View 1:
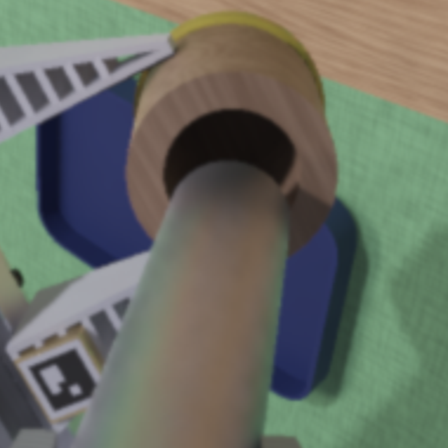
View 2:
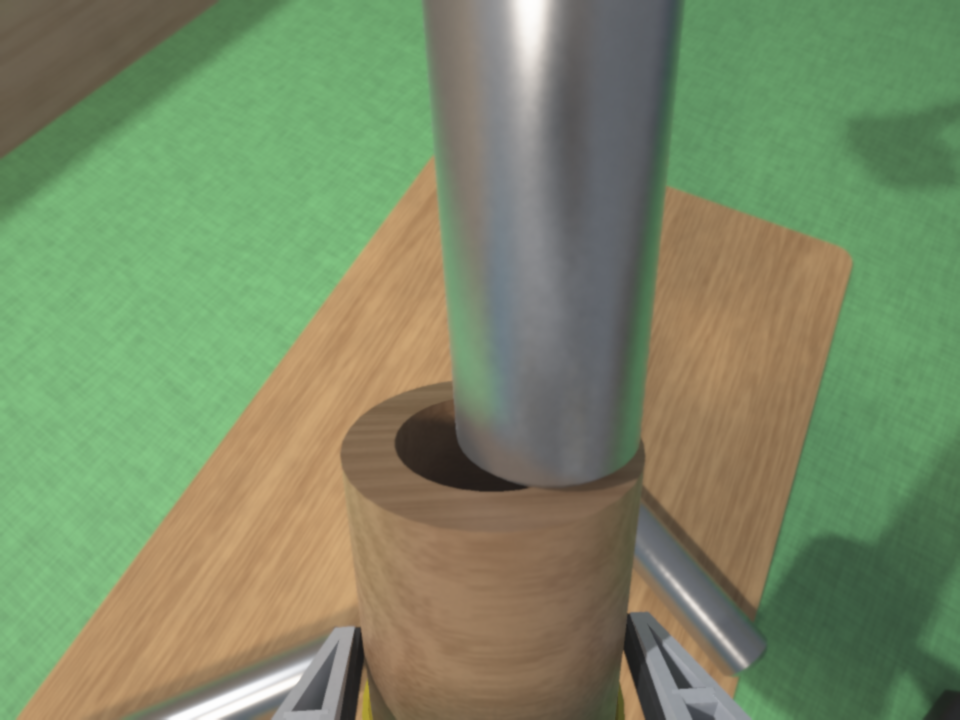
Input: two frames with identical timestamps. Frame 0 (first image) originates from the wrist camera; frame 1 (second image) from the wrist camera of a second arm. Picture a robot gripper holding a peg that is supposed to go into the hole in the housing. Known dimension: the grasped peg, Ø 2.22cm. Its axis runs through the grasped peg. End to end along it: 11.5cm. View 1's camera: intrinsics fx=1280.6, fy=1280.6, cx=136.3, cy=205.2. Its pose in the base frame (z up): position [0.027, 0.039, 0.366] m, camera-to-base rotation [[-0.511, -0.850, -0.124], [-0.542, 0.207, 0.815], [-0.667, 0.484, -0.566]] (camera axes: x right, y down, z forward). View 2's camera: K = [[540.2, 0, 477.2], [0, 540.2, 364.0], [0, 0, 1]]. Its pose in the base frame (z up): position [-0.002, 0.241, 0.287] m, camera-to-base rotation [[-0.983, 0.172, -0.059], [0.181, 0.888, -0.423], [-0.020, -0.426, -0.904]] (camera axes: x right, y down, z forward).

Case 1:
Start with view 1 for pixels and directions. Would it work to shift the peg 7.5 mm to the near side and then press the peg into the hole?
Not yet. Tilt the peg's rear end 5 degrees right, pivoting on its tip. Then make that move, and guide it straight in.
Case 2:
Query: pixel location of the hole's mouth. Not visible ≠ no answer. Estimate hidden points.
(231, 175)
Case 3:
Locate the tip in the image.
(230, 215)
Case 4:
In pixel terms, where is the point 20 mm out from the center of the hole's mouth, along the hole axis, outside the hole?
(233, 210)
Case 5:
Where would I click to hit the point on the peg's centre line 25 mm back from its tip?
(217, 265)
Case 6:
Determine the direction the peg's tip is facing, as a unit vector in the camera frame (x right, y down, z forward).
[0.15, -0.32, 0.93]
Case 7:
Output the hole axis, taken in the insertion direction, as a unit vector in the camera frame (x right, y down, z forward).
[0.06, -0.32, 0.95]
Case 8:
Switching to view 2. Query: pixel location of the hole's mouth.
(491, 435)
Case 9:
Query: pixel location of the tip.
(546, 440)
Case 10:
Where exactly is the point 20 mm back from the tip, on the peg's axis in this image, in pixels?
(547, 287)
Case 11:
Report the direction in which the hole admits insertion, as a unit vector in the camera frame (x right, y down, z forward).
[0.01, 0.93, 0.37]
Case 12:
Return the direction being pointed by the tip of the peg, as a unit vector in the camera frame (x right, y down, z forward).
[0.05, 0.89, 0.45]
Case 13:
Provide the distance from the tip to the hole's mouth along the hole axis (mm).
1.0 mm
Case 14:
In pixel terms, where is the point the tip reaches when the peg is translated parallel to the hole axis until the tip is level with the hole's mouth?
(546, 447)
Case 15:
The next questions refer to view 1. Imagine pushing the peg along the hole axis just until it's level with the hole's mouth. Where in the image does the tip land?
(230, 213)
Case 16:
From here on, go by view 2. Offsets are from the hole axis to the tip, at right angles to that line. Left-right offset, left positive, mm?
-7.0 mm
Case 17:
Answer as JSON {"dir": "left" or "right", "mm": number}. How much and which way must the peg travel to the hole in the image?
{"dir": "left", "mm": 7.0}
